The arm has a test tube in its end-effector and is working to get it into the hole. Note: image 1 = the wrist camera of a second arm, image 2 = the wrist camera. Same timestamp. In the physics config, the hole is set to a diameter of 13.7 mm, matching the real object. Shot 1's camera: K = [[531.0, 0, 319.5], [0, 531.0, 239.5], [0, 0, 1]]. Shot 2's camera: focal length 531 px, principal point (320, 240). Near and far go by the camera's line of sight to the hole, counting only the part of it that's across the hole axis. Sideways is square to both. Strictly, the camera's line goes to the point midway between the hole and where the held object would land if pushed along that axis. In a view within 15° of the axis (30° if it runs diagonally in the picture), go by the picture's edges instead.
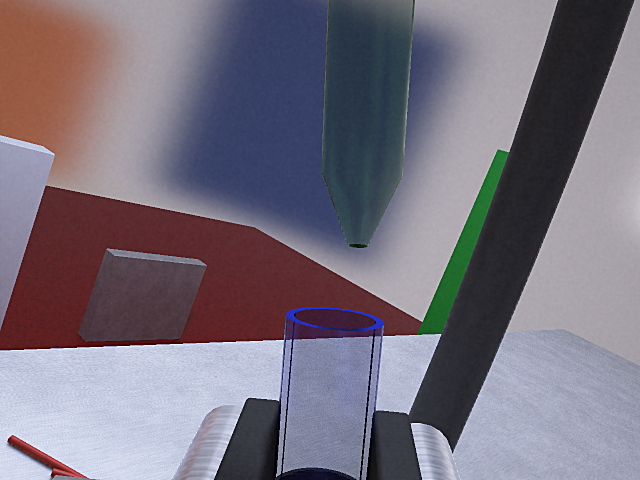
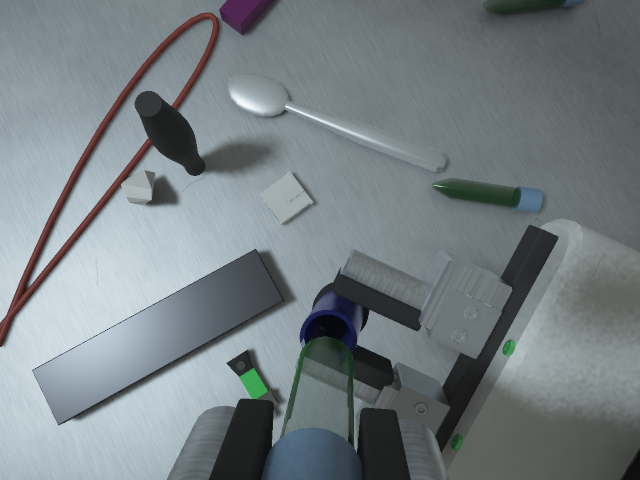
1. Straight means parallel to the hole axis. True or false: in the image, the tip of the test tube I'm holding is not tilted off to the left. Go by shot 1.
True
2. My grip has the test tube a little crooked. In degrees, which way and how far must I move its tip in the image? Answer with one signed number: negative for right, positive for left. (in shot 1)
2°
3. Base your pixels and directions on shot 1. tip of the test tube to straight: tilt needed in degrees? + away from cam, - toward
-7°
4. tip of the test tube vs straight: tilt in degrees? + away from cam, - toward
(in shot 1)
+7°
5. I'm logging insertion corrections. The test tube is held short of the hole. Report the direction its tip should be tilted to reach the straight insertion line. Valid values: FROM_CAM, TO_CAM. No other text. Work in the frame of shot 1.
TO_CAM
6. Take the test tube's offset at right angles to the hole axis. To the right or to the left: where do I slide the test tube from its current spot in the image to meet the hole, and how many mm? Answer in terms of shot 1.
To the left, 2.7 mm
